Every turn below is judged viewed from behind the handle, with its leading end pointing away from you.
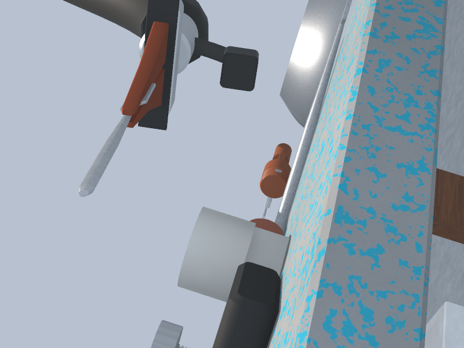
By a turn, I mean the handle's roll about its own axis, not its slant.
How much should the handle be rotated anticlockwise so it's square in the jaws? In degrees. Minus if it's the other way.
+28.2
